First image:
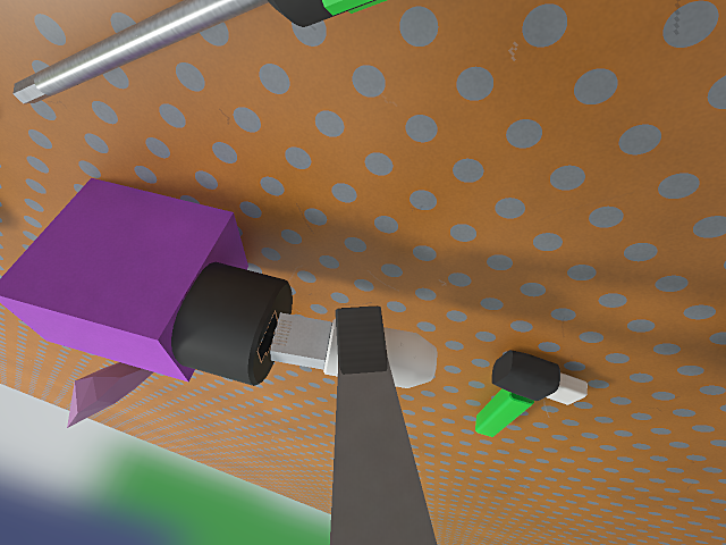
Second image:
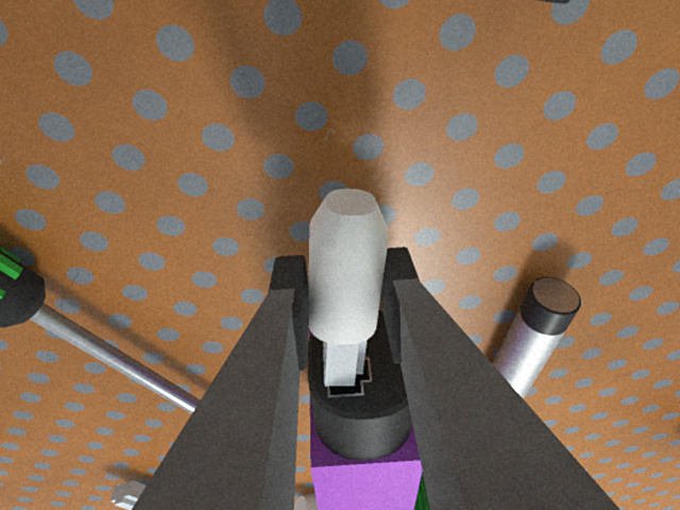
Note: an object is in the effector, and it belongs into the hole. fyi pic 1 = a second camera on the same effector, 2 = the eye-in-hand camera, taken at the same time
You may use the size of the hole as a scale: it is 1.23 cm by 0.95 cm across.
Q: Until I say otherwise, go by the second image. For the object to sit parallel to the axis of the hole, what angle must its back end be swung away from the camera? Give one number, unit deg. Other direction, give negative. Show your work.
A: If it were straight, the object would be seen about 32° from end-on
It's seen about 40° from end-on
Its back end leans 40 - 32 = 8° away from the camera, so its tip points toward the camera
Final answer: -8
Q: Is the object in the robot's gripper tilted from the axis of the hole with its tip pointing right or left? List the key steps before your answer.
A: Tip at (338, 366)
30 mm back along its center line: (346, 265)
If it were straight, that would be at (333, 280)
The difference has a component of 13.8 px right
At about 5.14 px/mm, that's 13.8 / 5.14 = 2.7 mm
Its back end leans asin(2.7 / 30) = 5° that way, so its tip points left
Final answer: Left
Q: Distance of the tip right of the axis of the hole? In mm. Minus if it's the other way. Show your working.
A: Tip at (338, 366), hole at (344, 371)
Gap along the axis ≈ 2.2 mm
Pushed straight in, it lands at (338, 371)
Its miss has a component of 5.8 px left
Scale that way ≈ 4.22 px/mm
Offset = 5.8 / 4.22 = 1.4 mm
Final answer: -1.4
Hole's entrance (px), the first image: (268, 336)
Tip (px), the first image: (275, 336)
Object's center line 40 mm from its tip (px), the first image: (416, 361)
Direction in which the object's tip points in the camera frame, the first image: [-0.98, -0.18, -0.05]
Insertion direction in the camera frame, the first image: [-0.96, -0.24, 0.11]
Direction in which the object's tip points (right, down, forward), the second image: [-0.05, 0.80, 0.60]
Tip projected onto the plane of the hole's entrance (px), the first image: (267, 334)
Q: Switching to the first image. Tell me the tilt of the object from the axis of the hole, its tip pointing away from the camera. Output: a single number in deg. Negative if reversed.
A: -8
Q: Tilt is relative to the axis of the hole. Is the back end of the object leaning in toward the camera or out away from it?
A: away
